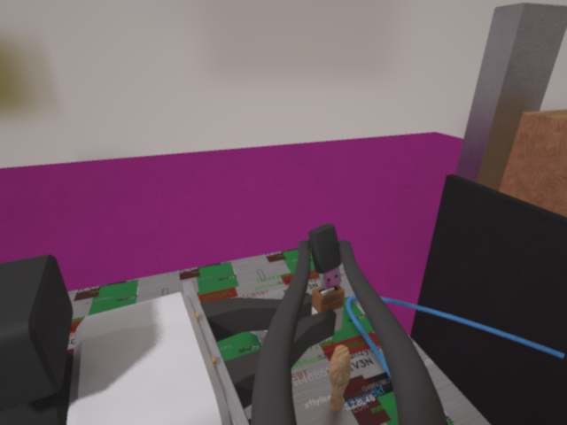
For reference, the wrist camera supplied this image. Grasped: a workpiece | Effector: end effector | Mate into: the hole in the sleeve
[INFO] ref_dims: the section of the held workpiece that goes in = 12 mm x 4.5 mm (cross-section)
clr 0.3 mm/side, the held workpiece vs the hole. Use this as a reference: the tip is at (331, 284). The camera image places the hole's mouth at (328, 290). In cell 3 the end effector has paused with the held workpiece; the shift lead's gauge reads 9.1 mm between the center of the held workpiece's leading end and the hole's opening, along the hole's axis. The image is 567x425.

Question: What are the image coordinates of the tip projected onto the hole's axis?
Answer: (329, 278)
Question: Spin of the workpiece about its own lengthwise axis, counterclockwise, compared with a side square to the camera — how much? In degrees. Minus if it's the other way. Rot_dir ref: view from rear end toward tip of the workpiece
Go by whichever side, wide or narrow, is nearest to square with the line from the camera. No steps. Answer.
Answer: 31
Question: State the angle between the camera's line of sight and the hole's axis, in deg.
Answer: 51°
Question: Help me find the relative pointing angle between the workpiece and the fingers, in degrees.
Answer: 97°
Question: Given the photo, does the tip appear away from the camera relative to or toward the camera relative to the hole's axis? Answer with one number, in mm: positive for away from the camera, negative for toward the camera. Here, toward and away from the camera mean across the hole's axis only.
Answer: -6.0
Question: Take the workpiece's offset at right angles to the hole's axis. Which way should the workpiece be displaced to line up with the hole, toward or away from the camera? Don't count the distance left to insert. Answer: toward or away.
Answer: away
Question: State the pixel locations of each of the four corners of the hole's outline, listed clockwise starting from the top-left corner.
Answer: (317, 290), (334, 284), (339, 289), (322, 295)
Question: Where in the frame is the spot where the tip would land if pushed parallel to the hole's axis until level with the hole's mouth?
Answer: (331, 296)
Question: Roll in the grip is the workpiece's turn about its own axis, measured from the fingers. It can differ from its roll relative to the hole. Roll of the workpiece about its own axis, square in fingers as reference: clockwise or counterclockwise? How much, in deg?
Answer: counterclockwise, 31°
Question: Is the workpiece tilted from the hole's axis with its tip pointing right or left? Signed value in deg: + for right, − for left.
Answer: 12
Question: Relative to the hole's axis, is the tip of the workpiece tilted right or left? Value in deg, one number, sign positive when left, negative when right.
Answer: -12
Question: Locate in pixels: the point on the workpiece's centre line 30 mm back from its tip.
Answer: (323, 240)
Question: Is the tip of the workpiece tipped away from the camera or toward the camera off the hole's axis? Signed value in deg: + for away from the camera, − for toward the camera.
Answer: -5
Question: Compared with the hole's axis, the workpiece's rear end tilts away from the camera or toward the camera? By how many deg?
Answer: away, 5°
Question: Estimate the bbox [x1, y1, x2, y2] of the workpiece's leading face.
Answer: [321, 279, 342, 290]
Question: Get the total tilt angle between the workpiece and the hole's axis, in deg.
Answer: 13°
